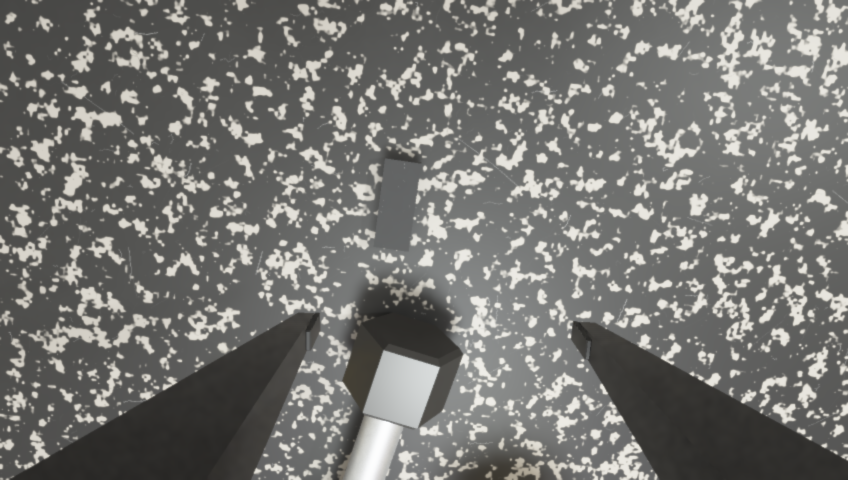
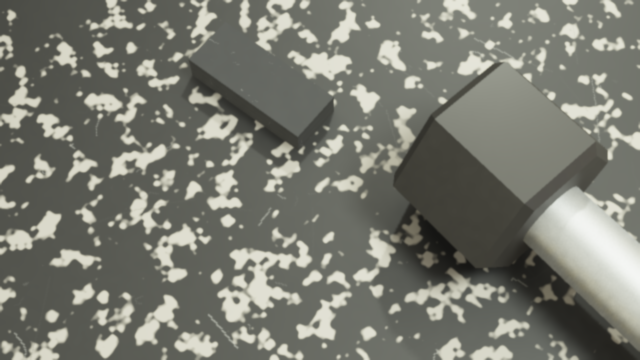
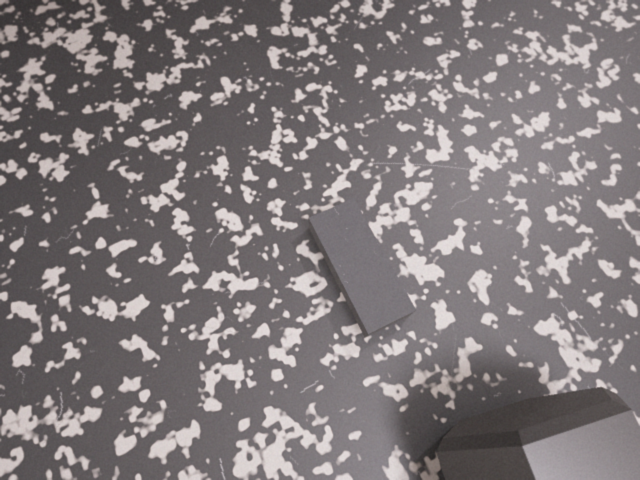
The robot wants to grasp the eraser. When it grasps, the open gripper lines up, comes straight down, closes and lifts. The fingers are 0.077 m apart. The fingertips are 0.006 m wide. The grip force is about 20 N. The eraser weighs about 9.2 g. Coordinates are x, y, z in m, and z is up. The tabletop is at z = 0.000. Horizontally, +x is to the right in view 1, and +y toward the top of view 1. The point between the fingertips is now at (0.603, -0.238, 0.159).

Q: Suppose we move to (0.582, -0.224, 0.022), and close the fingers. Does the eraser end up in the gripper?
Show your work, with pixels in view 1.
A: Open fingertips: (325, 206) and (466, 211)
Their height above the table: 0.022 m
Way in: clear.
Between the pads: nothing. They close 0.011 m short of it.
Answer: No.

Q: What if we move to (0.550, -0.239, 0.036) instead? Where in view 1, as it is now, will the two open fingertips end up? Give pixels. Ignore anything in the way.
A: (261, 240) and (408, 245)

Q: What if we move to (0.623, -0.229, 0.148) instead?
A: (387, 285) and (626, 293)

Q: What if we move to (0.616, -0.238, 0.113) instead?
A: (375, 278) and (573, 285)

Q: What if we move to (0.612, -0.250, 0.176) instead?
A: (343, 385) and (617, 394)

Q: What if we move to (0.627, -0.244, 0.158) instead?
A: (399, 342) and (647, 350)

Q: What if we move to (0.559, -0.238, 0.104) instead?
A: (236, 272) and (426, 278)

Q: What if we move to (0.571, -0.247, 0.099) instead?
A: (269, 290) and (455, 297)

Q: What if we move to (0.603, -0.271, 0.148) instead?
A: (330, 403) and (557, 410)
